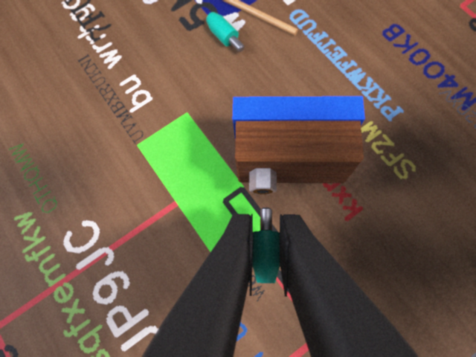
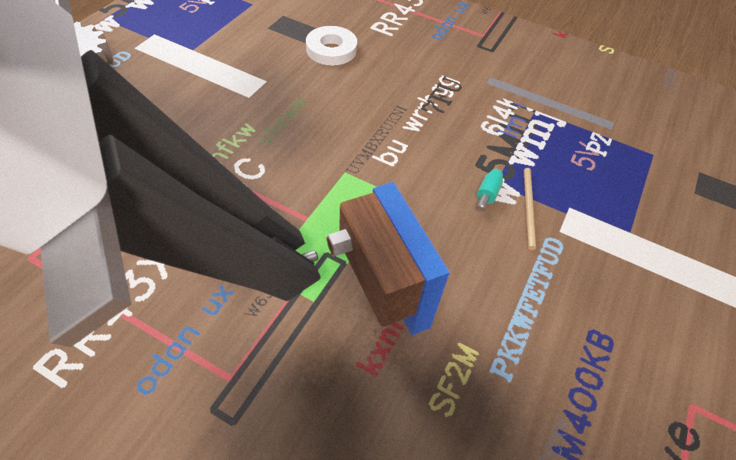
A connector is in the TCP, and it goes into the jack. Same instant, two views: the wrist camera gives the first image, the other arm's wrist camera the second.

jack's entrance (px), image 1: x=262, y=191
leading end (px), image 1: x=266, y=208
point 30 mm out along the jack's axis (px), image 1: x=262, y=258
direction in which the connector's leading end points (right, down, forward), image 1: [0.03, -0.96, 0.27]
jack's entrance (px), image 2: x=330, y=246
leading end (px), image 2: x=317, y=254
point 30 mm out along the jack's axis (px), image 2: x=271, y=265
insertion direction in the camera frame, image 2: [0.91, -0.30, 0.28]
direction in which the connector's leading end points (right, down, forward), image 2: [0.91, -0.32, 0.25]
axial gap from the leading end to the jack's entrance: 7.5 mm
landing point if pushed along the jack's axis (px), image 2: x=331, y=249
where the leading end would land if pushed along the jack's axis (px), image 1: x=266, y=192
